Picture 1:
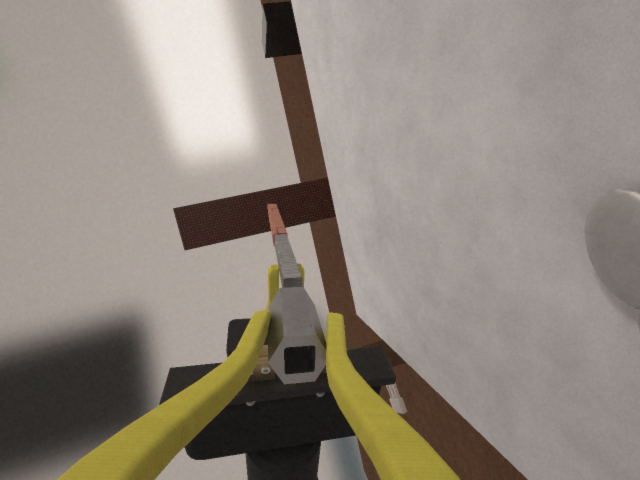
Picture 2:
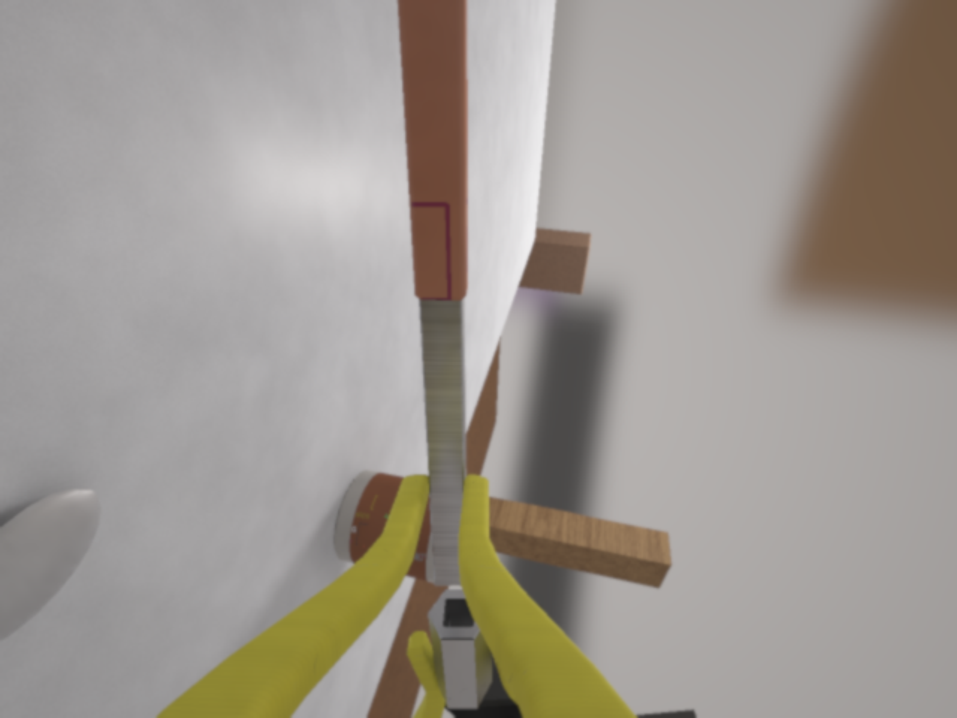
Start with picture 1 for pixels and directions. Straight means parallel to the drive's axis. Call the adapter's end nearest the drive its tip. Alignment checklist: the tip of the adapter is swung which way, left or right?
right
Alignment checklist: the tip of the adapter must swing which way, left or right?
left
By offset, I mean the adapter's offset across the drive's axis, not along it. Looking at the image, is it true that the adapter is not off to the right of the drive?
Yes
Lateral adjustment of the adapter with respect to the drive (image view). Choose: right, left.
Right
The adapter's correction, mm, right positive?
2 mm
